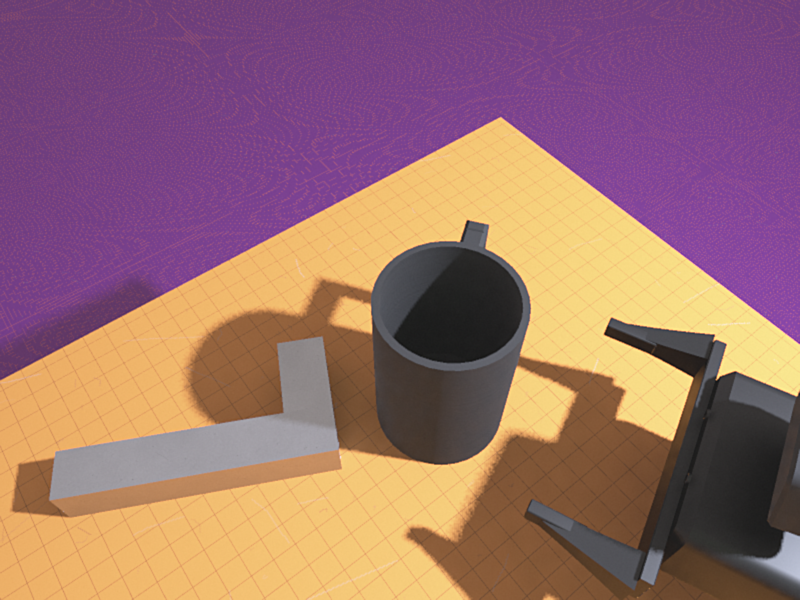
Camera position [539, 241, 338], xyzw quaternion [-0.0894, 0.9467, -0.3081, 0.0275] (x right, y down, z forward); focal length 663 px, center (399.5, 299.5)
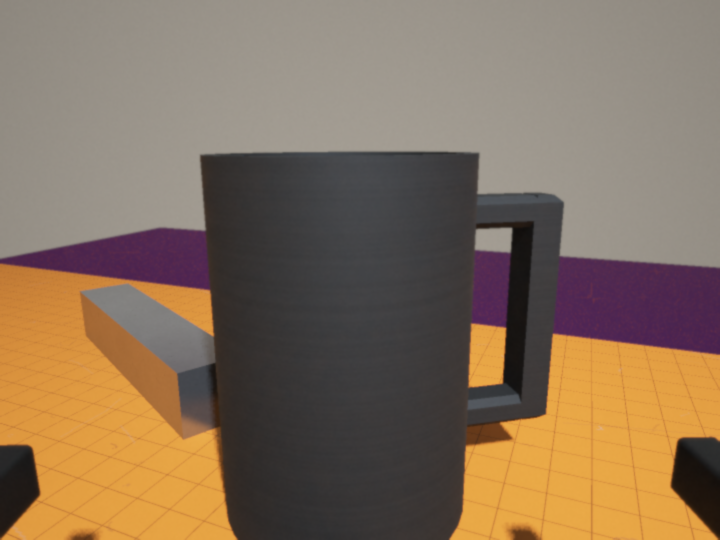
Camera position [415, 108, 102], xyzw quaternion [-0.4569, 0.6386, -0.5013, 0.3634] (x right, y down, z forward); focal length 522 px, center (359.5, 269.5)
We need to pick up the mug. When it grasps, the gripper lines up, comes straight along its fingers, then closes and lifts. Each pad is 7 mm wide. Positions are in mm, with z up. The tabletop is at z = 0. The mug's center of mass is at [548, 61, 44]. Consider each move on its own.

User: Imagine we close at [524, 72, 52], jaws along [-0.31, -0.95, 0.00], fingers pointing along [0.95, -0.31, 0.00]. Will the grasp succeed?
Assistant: No.

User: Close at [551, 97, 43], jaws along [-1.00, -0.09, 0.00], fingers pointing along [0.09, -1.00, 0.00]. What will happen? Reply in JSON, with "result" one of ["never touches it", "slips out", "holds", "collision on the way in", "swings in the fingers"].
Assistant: {"result": "slips out"}
